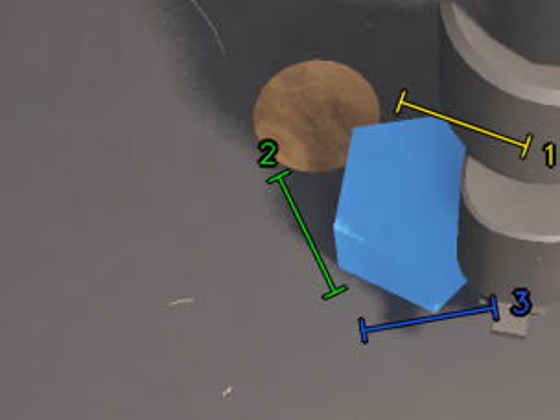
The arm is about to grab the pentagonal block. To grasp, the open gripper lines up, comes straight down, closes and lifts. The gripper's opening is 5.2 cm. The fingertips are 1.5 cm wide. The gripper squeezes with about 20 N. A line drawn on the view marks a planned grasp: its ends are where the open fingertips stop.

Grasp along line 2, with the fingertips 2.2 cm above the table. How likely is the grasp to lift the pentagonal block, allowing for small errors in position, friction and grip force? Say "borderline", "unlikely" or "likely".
unlikely
